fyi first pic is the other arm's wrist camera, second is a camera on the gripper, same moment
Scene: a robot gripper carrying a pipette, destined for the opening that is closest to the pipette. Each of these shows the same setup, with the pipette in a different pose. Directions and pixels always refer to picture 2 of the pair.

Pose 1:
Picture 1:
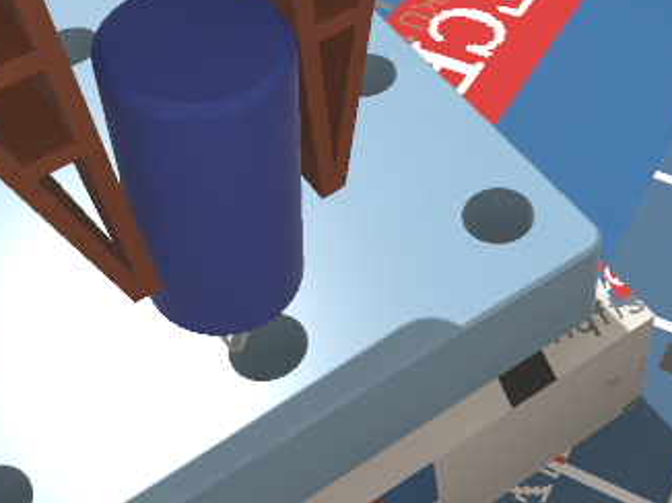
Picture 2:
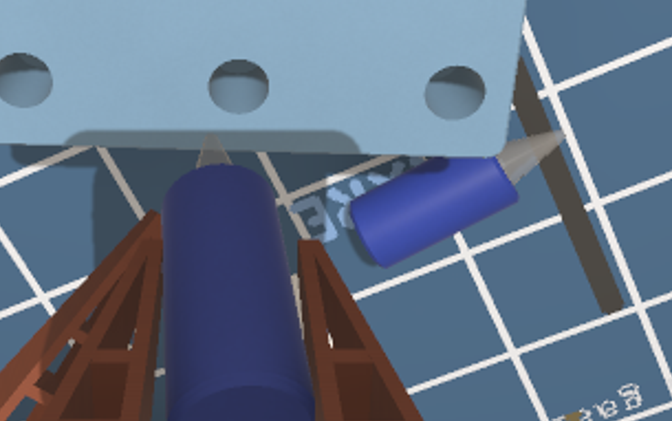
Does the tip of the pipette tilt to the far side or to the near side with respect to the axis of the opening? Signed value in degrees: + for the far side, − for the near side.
-7

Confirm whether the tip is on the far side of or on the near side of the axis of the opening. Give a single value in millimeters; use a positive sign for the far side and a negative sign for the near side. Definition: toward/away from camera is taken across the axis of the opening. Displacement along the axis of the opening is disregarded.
4.3

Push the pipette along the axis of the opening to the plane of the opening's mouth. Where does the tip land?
(212, 107)

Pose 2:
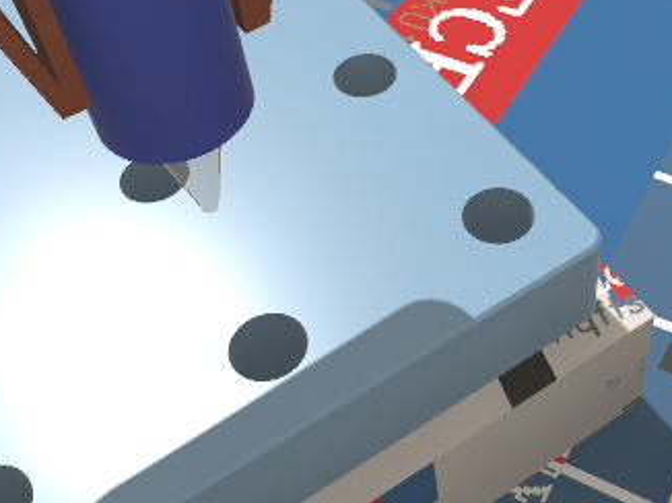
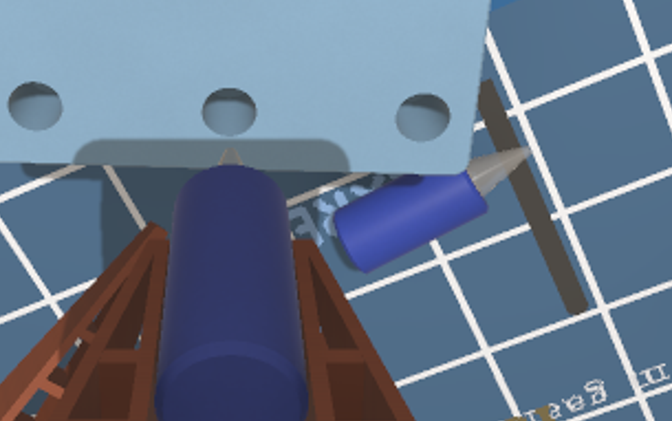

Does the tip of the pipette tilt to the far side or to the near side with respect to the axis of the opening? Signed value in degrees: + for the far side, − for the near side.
0

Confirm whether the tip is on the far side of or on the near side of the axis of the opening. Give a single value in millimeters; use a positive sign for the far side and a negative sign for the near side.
-5.9

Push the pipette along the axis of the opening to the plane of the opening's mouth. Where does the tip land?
(230, 86)

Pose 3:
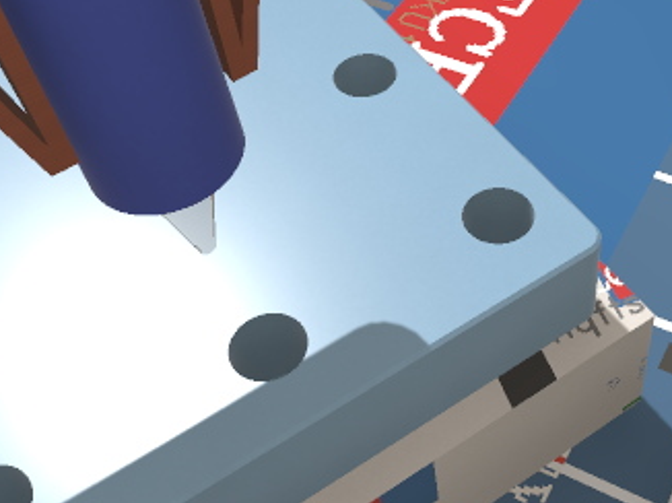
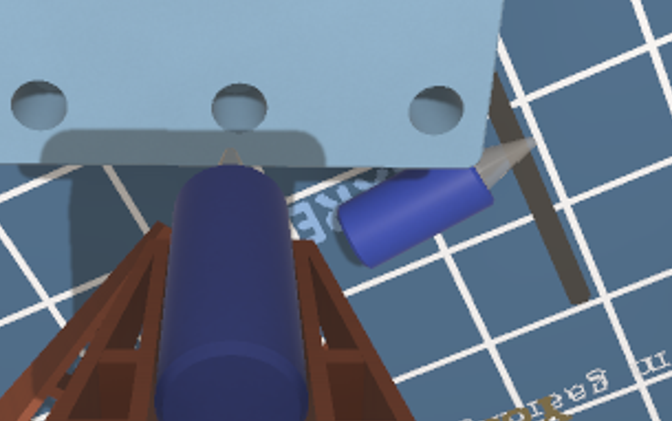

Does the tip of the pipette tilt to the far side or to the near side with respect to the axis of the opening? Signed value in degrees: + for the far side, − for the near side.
1

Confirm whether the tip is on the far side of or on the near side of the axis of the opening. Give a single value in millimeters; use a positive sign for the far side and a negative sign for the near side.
-3.4

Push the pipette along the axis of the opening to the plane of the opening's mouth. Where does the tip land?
(226, 93)

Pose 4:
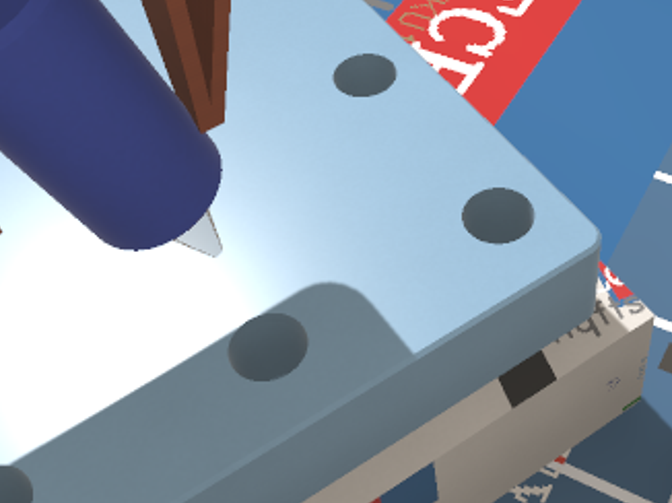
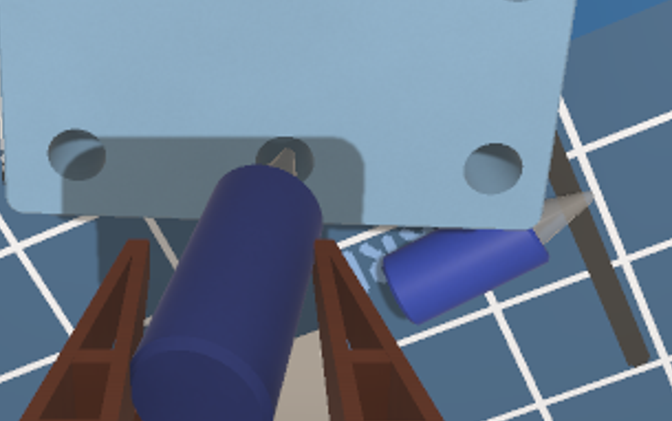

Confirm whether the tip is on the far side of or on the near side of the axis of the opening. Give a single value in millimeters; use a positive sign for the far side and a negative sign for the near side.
-9.3

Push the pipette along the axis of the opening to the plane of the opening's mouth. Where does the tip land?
(284, 117)
